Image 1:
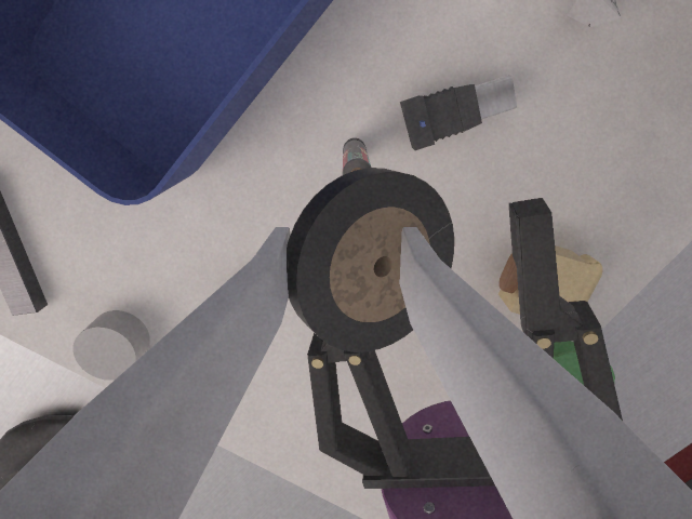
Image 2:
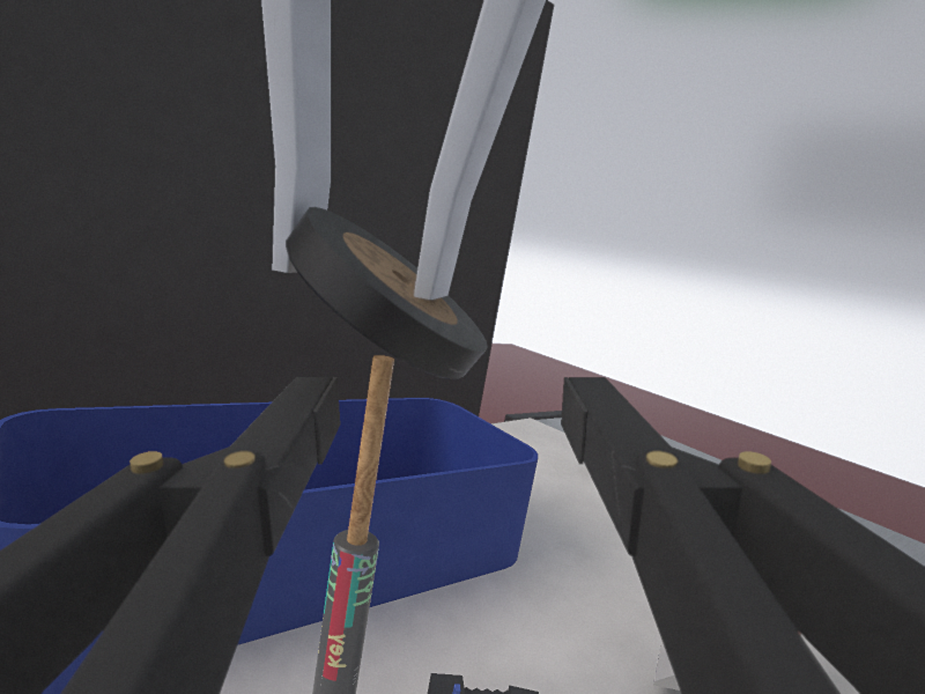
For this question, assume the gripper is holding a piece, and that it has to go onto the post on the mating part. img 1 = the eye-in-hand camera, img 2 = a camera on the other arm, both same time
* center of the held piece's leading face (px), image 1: (365, 257)
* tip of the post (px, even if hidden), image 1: (361, 205)
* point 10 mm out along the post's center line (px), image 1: (362, 213)
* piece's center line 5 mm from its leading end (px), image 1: (374, 262)
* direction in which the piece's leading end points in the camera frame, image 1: [-0.50, -0.30, 0.82]
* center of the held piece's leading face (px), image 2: (379, 307)
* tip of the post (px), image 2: (383, 358)
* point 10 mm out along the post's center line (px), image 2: (389, 321)
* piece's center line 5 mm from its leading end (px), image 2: (392, 291)
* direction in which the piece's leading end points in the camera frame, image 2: [-0.63, 0.75, 0.23]
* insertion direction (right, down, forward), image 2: [-0.16, 0.97, 0.18]
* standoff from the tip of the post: 1.5 cm
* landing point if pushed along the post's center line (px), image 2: (371, 366)
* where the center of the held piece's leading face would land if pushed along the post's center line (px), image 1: (363, 240)
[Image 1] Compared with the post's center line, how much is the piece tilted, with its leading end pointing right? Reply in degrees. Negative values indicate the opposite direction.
-30
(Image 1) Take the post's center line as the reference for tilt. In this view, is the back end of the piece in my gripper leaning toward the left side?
No
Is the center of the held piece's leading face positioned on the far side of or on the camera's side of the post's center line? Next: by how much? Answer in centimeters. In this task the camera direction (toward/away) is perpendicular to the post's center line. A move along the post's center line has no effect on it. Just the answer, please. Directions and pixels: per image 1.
far side, 1.2 cm
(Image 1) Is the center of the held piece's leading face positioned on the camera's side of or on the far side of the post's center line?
far side
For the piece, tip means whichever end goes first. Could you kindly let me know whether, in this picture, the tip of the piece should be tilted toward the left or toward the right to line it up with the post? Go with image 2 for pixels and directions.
The tip should be tilted toward the right.
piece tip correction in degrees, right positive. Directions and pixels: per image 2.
29
